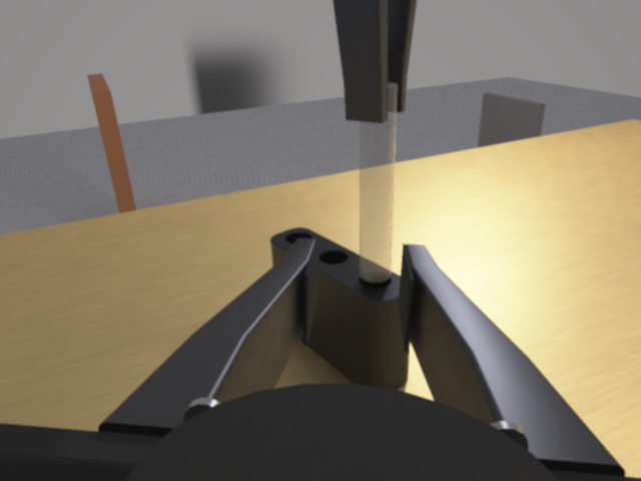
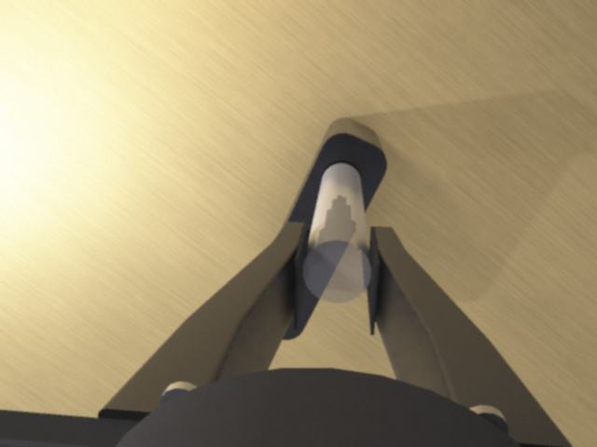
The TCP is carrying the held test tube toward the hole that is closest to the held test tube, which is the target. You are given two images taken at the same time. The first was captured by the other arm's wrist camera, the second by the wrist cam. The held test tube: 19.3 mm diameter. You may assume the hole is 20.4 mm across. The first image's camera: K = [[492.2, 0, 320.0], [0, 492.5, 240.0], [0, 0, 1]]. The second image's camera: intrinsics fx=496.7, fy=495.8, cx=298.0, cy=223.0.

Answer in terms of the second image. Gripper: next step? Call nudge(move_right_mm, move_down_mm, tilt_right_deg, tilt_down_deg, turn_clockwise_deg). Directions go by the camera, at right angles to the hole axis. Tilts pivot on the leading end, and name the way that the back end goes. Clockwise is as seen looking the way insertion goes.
nudge(0.0, 0.0, 0, 0, 0)
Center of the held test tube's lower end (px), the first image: (375, 275)
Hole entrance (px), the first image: (375, 280)
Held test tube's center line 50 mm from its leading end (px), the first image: (376, 199)
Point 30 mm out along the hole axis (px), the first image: (375, 236)
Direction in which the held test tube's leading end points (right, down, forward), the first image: [0.03, 0.90, 0.44]
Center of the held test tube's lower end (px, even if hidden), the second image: (341, 182)
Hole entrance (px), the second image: (341, 180)
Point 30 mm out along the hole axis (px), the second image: (340, 195)
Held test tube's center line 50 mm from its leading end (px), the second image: (339, 209)
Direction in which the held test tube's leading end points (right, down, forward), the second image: [0.09, -0.30, 0.95]
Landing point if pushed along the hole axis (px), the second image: (341, 180)
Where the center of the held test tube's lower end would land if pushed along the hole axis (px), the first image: (375, 280)
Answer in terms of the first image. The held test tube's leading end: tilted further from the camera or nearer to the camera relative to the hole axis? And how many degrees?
0.0 degrees
